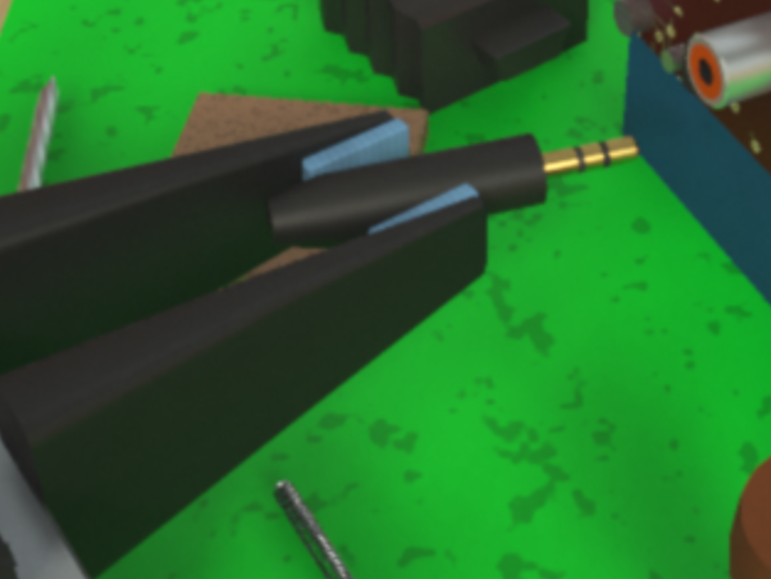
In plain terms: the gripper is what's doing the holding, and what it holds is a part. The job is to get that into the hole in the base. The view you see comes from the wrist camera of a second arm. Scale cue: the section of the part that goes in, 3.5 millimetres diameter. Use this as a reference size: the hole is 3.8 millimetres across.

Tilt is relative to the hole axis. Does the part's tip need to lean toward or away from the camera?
It needs to lean away from the camera.
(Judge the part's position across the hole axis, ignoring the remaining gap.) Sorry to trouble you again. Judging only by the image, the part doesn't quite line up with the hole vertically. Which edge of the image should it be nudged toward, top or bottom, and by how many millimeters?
Top, 7 mm
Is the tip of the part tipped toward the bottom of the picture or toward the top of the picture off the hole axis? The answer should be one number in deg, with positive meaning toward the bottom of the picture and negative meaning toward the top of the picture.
7
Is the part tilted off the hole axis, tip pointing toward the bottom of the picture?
yes
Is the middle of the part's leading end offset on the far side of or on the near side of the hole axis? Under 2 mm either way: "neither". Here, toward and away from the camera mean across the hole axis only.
far side
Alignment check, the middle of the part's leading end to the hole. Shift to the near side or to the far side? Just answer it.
near side
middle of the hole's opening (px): [705, 71]
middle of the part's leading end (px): [635, 148]
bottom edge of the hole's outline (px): [710, 85]
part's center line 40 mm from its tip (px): [338, 208]
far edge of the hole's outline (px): [699, 74]
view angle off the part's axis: 72°
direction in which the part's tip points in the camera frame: [0.93, -0.16, 0.33]
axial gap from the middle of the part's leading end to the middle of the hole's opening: 10 mm
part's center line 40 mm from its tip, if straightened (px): [354, 243]
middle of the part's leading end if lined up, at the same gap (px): [639, 93]
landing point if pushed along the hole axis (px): [700, 126]
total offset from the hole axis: 9 mm
